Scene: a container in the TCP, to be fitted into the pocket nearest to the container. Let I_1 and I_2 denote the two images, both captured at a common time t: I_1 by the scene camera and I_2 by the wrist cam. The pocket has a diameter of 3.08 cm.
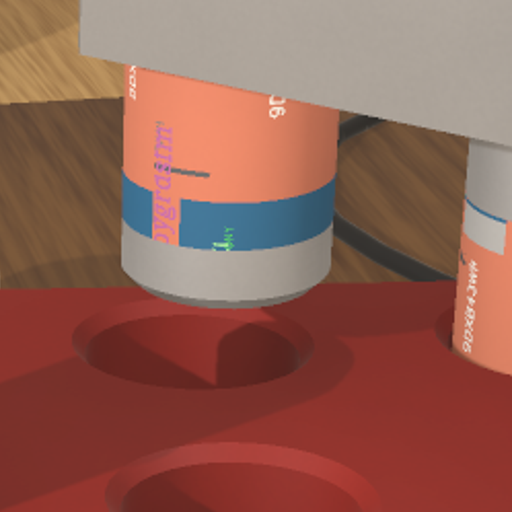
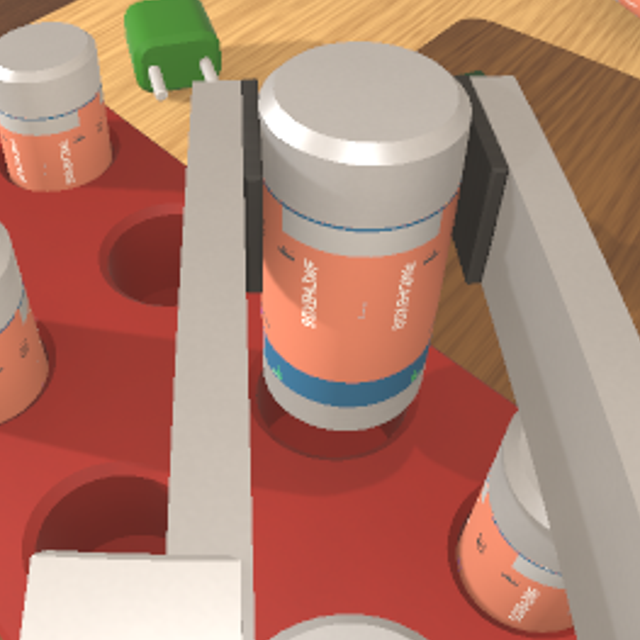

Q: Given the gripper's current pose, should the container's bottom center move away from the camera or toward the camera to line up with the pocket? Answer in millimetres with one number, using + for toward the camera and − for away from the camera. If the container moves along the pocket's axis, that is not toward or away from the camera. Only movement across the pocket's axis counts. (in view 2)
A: -4.3
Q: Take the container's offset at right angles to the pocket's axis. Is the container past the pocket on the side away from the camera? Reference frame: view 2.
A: No
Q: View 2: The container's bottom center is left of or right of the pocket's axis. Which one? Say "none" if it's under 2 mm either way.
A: none
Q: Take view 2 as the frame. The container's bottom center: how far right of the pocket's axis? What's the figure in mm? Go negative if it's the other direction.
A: 1.4
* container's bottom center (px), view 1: [224, 275]
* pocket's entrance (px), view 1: [192, 341]
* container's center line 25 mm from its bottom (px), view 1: [230, 106]
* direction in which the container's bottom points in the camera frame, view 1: [0.04, 0.91, 0.42]
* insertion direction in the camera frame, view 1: [0.03, 0.91, 0.42]
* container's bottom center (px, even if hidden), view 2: [342, 371]
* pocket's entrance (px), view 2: [333, 386]
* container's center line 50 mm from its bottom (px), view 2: [361, 157]
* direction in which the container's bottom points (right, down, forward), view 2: [0.03, 0.82, 0.58]
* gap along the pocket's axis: 11.0 mm
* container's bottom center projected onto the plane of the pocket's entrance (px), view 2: [338, 404]
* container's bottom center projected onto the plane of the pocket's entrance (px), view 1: [221, 347]
